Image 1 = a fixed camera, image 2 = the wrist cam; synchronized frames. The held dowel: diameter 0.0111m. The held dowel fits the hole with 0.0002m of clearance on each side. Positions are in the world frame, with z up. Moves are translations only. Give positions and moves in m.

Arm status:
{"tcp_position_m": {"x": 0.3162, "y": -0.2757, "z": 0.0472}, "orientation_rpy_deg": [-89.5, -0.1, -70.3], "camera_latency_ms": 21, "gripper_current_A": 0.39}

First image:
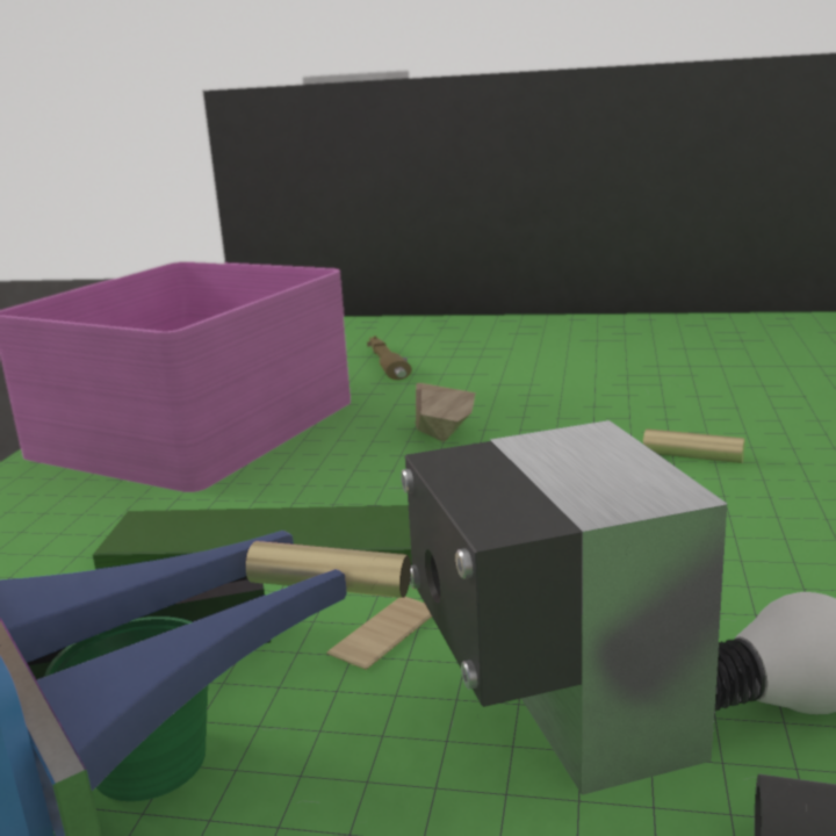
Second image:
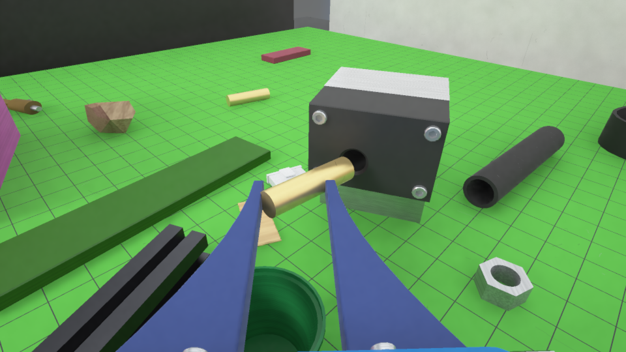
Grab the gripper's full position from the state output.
{"x": 0.3162, "y": -0.2757, "z": 0.0472}
